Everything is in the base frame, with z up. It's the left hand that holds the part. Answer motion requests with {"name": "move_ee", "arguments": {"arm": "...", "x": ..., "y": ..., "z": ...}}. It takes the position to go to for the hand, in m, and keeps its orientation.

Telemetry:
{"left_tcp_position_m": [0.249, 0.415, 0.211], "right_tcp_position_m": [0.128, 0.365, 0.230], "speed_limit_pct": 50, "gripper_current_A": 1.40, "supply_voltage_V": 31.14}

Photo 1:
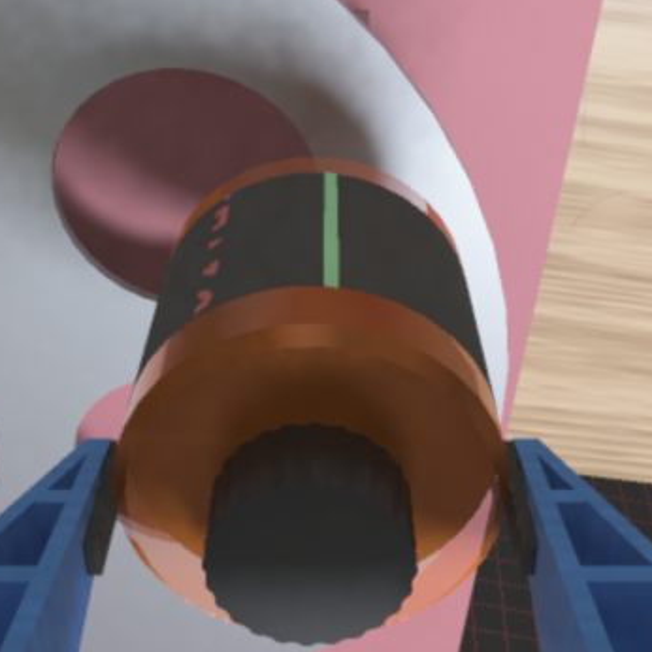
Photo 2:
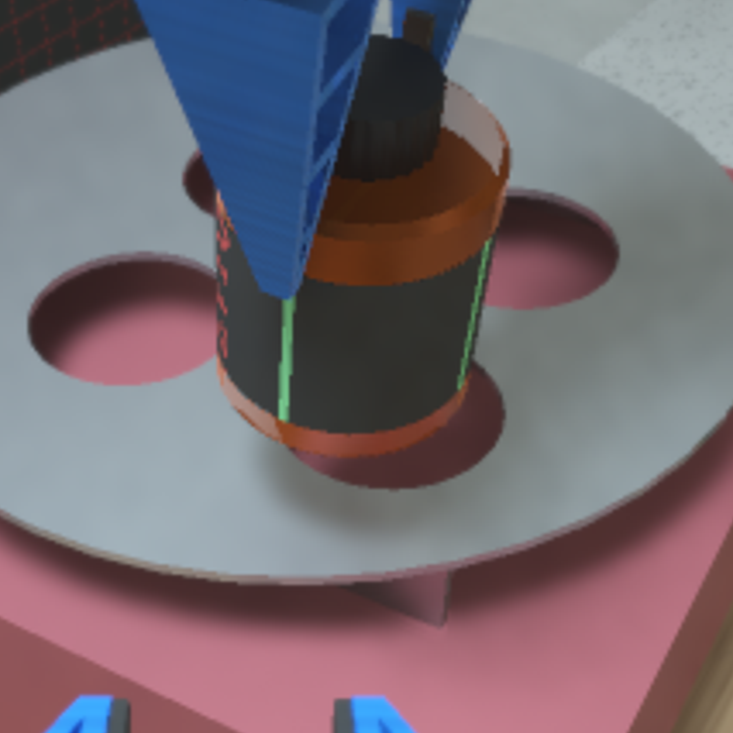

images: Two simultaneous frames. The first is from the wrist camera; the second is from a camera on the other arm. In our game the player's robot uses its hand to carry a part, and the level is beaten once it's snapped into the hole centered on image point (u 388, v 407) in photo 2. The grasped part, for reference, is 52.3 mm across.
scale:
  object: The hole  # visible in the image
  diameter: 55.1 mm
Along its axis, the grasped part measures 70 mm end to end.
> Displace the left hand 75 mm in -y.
{"name": "move_ee", "arguments": {"arm": "left", "x": 0.249, "y": 0.340, "z": 0.211}}
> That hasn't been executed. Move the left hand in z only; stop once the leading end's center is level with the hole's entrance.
{"name": "move_ee", "arguments": {"arm": "left", "x": 0.249, "y": 0.415, "z": 0.177}}
